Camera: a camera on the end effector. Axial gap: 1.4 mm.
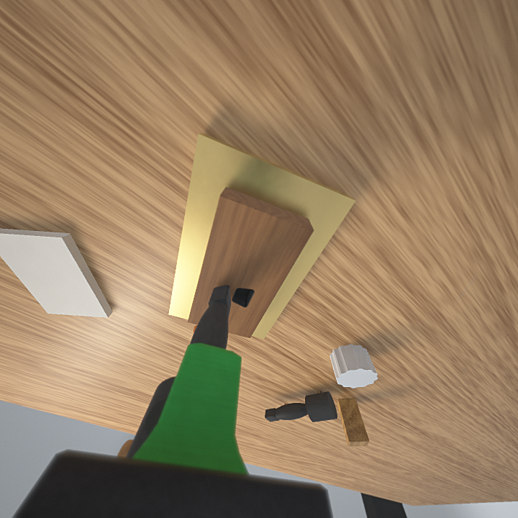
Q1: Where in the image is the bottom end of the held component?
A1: (222, 294)

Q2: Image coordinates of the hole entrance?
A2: (242, 297)

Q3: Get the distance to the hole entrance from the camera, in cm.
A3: 10.3 cm

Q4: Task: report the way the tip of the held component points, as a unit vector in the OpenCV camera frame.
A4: [0.00, -0.46, 0.89]

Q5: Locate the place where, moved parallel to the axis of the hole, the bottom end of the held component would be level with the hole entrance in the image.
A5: (223, 292)

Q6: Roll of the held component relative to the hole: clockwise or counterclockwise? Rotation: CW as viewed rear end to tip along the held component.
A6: counterclockwise

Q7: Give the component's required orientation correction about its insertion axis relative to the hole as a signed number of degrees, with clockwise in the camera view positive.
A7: 20.8°

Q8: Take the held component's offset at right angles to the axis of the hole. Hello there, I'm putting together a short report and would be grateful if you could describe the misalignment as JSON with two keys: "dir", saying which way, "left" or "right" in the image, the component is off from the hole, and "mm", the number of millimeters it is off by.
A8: {"dir": "left", "mm": 10.3}

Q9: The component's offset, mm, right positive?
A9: -10.3 mm

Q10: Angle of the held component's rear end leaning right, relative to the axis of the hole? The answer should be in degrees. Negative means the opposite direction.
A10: +0.7

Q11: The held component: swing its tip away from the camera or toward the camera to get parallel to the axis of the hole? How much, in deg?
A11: 6.7° toward

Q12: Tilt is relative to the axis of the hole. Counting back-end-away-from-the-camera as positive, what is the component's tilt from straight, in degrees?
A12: -6.7 degrees

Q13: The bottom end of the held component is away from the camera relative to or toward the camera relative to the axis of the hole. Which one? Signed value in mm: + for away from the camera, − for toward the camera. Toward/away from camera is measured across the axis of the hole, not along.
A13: -0.3

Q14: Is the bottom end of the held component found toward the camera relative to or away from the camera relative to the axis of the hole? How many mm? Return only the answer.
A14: 0.3 mm toward
